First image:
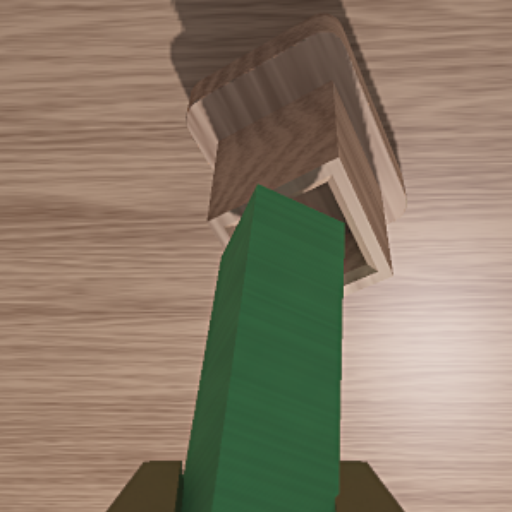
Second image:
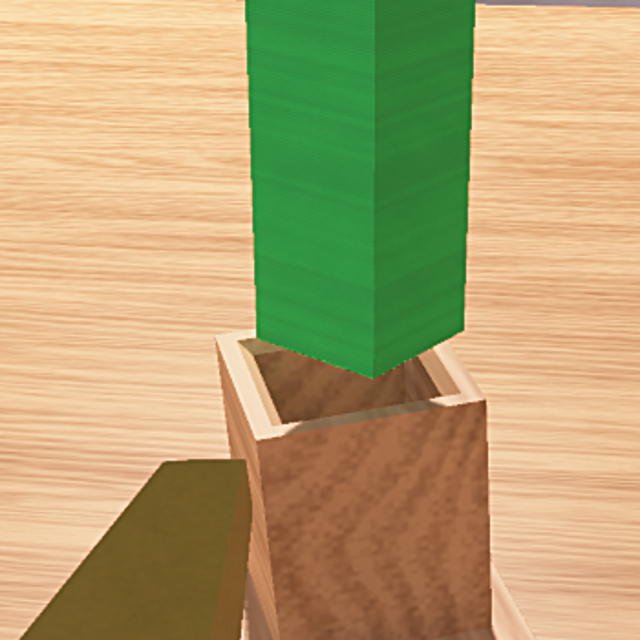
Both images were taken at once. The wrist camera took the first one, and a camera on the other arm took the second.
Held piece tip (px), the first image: (281, 239)
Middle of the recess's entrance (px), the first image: (302, 249)
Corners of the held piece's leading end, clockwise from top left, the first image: (257, 182), (344, 222), (301, 290), (221, 256)
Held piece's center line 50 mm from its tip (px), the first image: (264, 401)
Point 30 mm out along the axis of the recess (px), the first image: (303, 325)
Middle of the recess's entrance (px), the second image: (345, 366)
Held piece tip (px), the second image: (361, 336)
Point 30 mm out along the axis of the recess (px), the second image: (330, 178)
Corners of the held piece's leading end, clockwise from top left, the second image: (256, 340), (350, 296), (464, 332), (373, 380)
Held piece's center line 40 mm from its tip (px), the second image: (361, 54)
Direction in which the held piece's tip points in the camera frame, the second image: [-0.04, 0.86, 0.51]
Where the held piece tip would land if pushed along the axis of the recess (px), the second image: (365, 396)
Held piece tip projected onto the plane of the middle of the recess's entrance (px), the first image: (281, 217)
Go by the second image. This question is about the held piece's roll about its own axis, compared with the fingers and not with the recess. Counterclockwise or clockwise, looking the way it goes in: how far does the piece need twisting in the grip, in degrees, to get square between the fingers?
counterclockwise, 24 degrees
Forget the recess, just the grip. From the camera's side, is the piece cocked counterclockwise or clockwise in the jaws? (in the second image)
clockwise
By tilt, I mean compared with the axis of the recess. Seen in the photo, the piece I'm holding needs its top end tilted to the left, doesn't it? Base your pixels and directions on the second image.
Yes
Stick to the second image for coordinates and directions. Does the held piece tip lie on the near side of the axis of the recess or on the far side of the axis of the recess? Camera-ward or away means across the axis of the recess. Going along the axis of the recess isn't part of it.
Near side
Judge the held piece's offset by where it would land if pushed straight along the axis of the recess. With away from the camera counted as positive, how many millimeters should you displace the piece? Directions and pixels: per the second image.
10 mm
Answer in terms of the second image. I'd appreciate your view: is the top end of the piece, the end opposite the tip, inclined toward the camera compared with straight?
No
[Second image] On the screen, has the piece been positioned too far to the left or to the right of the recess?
It has been positioned too far to the right.
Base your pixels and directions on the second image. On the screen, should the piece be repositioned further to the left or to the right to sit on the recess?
It should be repositioned further to the left.
